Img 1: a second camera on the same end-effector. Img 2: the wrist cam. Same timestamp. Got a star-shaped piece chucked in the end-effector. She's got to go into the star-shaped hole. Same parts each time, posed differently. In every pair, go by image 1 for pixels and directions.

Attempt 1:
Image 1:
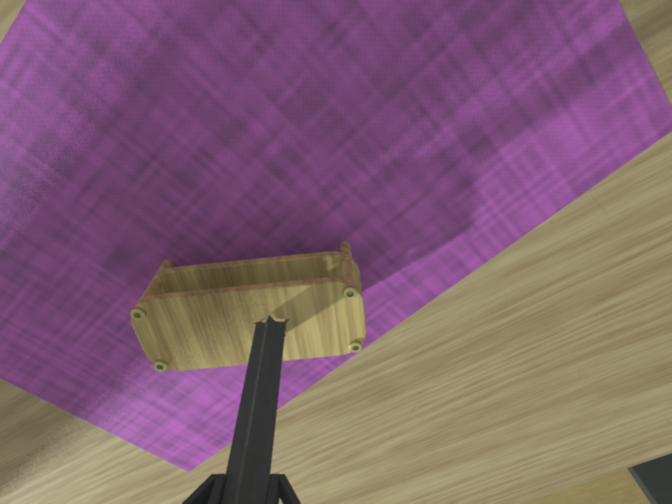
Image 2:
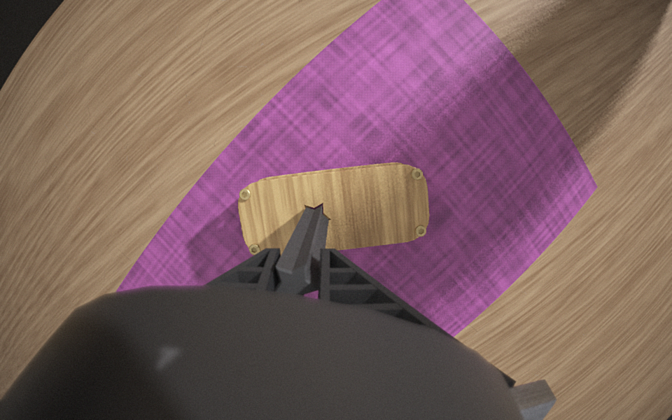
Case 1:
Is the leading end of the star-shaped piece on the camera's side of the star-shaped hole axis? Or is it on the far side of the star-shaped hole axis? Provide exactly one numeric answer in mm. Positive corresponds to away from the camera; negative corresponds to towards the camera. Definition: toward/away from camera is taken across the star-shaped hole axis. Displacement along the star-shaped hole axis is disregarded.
0.0

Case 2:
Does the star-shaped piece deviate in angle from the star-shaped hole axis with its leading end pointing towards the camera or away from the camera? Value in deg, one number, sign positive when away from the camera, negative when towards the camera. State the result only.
0

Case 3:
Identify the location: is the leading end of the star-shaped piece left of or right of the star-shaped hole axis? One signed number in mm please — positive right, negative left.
-0.2

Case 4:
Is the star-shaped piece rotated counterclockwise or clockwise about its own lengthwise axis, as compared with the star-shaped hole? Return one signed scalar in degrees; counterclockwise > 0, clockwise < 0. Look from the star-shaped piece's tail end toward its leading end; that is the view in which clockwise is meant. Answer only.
0

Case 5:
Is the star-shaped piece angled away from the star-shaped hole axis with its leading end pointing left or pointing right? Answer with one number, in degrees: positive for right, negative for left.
0

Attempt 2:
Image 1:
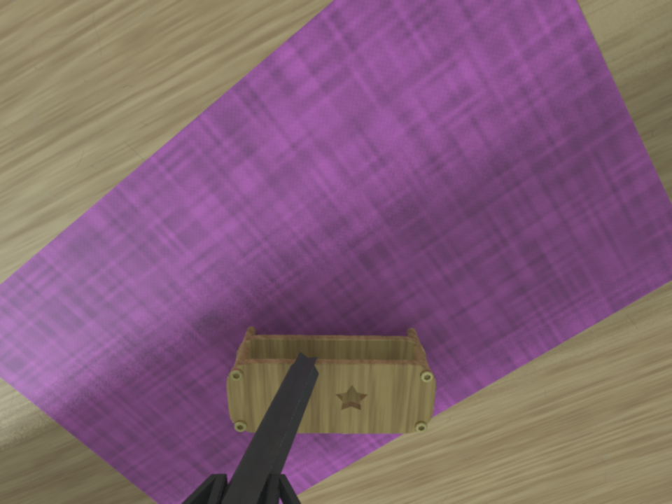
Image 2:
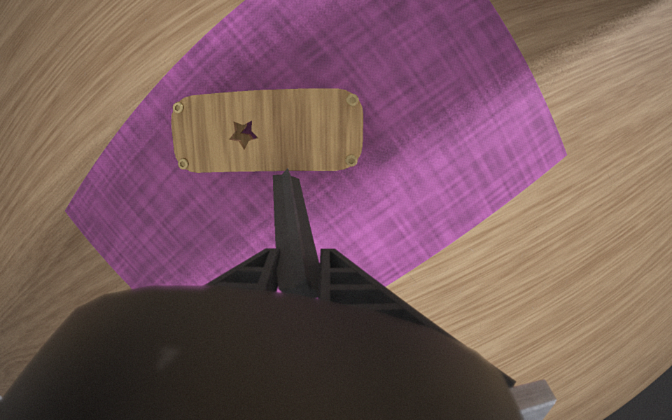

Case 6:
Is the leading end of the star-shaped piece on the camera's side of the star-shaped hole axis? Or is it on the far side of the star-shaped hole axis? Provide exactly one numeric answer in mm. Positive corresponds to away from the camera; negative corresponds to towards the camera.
-23.1

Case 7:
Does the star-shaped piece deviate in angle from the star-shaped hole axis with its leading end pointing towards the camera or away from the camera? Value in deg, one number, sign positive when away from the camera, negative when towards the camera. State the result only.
+6

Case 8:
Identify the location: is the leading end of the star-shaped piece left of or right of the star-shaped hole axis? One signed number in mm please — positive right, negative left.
-20.7

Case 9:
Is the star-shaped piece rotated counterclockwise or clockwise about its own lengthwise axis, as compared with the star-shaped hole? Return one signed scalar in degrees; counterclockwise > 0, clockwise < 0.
+24

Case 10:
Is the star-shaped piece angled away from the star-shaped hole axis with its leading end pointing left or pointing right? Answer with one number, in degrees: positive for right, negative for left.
+10

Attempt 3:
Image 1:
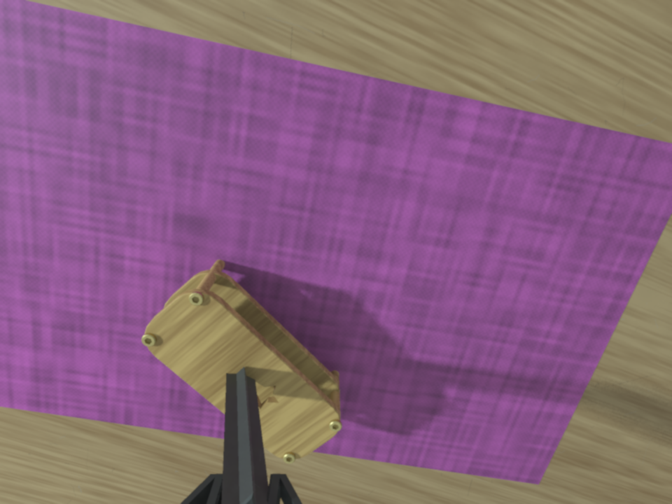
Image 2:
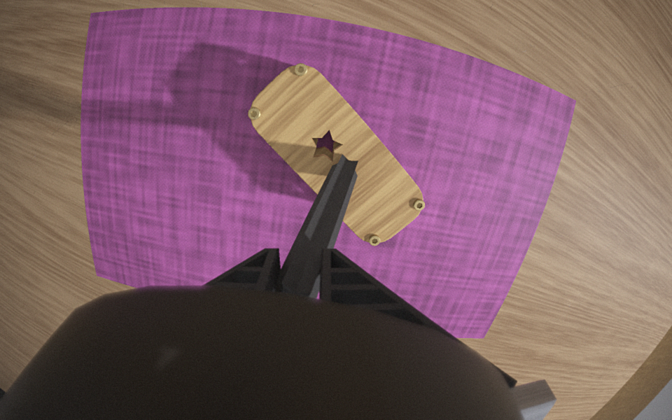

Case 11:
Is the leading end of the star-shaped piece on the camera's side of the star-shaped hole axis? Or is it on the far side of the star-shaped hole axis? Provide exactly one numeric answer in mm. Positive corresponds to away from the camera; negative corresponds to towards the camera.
-6.4

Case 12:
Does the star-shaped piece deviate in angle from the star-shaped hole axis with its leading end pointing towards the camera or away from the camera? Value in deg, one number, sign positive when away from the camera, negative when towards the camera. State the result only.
+16

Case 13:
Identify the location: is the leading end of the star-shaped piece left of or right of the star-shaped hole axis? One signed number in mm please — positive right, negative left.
-12.0

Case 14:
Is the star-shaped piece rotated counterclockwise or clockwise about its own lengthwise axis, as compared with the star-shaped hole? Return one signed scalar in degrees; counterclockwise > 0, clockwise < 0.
+28

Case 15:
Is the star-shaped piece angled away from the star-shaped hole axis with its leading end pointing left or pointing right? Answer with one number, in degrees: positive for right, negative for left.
-9

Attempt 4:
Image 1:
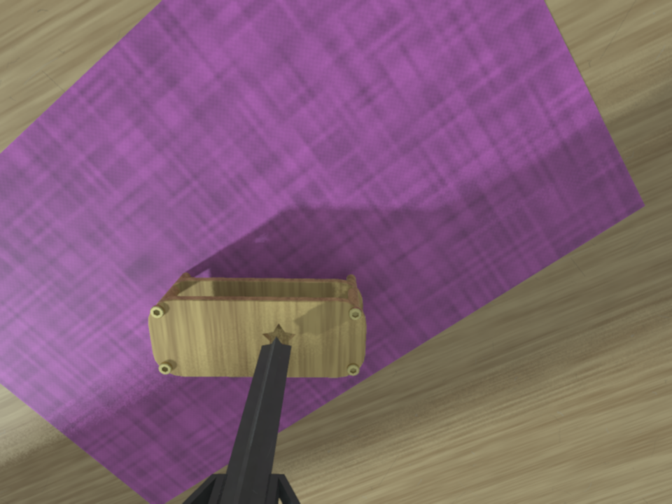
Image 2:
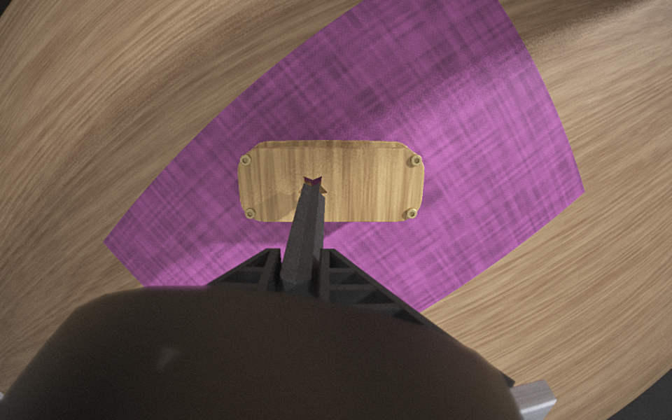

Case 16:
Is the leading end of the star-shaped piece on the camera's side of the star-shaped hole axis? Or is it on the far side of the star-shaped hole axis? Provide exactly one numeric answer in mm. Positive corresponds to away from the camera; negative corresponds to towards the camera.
0.0

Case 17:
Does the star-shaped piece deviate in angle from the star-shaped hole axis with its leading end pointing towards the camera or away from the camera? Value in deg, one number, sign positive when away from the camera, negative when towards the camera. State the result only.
0

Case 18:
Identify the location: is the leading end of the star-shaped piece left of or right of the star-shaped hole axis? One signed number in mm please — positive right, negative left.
0.0

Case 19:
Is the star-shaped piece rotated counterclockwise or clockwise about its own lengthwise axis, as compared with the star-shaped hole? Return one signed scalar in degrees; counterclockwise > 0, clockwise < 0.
0

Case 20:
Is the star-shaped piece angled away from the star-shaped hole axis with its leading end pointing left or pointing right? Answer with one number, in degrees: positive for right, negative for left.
0

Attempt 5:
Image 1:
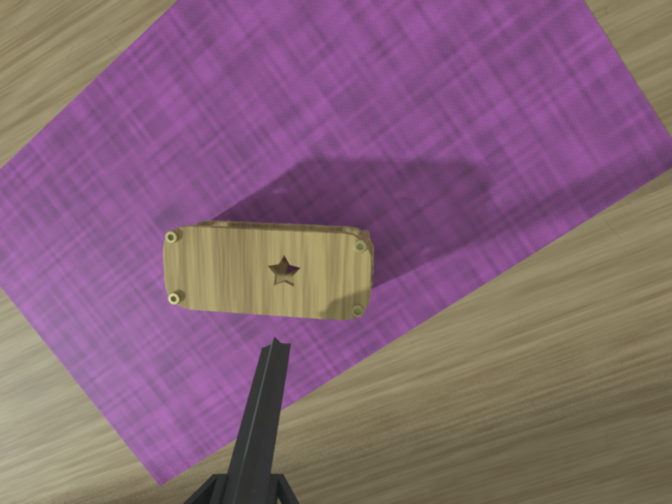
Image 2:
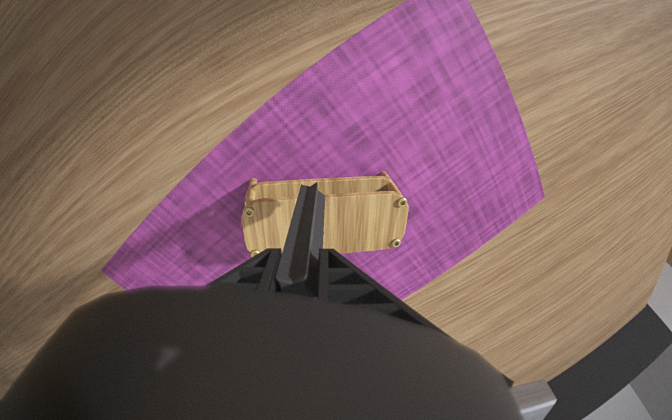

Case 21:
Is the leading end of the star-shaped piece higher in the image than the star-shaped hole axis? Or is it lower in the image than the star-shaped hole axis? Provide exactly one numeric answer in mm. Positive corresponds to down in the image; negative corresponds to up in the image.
+31.6

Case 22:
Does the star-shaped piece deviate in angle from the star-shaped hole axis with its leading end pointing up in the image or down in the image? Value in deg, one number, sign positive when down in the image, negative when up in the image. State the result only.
-10

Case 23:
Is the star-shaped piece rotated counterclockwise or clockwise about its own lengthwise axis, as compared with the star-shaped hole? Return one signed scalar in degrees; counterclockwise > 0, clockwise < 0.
+10

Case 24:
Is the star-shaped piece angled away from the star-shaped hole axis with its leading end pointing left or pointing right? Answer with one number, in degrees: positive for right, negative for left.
-8
